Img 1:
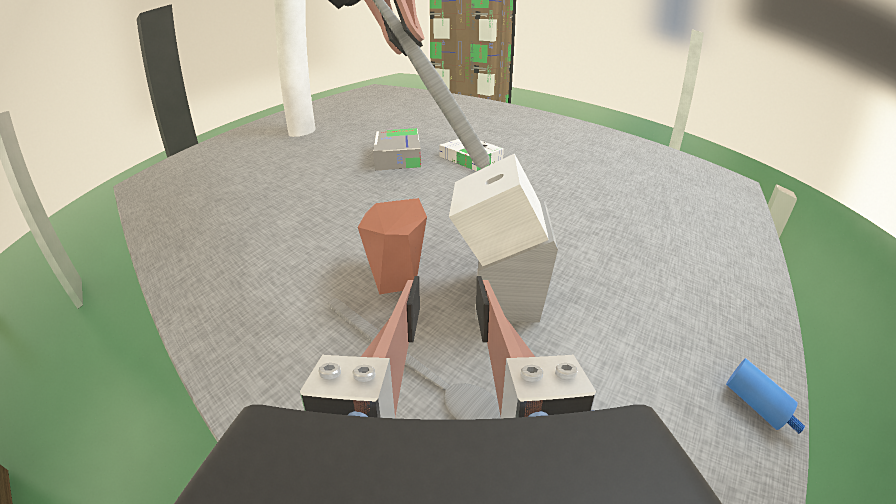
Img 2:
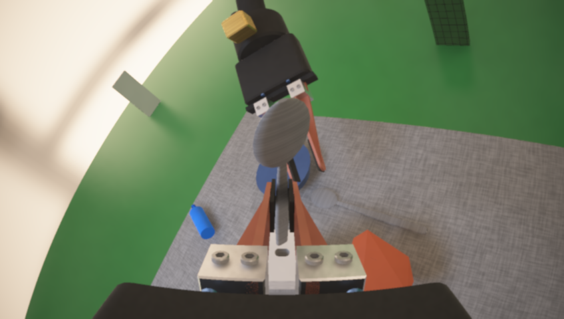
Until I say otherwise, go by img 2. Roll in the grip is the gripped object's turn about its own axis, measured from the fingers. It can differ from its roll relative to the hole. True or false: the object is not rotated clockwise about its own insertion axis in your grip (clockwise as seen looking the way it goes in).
True
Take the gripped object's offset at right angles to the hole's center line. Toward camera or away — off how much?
4.7 mm away from the camera.
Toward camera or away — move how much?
4.7 mm toward the camera.
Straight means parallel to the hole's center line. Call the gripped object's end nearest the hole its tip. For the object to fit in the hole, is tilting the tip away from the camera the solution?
No
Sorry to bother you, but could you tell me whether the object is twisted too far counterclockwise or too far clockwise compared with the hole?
Counterclockwise
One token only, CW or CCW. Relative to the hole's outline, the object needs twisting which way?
CW
